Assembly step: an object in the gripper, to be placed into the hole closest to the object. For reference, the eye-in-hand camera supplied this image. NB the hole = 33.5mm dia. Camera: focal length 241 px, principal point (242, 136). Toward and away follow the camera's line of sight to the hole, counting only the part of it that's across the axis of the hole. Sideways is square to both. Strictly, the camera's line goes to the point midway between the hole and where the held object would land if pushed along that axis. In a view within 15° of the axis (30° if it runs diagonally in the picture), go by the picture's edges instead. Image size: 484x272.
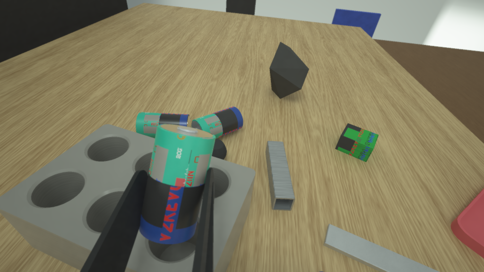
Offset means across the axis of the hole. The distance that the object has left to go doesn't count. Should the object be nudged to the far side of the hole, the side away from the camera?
Yes
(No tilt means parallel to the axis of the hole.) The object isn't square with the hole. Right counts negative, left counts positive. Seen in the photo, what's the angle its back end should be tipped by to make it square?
19.4°
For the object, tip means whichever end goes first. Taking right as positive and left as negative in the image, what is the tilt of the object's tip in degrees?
-19.4°
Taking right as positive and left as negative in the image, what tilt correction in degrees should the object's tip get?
19.4°
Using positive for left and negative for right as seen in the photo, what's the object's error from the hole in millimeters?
+3.6 mm
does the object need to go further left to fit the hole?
no
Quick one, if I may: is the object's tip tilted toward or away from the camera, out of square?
Toward
